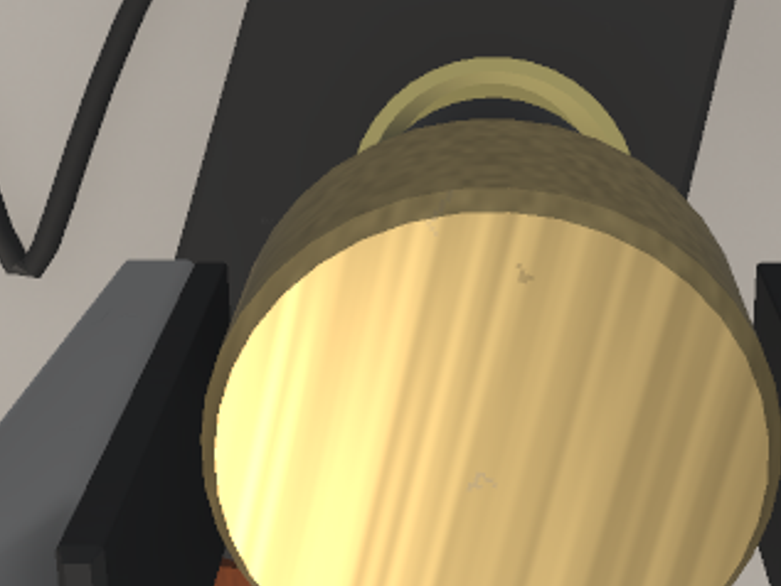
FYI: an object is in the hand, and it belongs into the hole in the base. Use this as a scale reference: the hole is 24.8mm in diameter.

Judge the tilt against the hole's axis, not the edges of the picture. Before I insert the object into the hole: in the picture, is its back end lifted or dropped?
Dropped
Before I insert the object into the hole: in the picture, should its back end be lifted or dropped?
Lifted
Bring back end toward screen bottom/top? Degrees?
Toward screen top, 21°
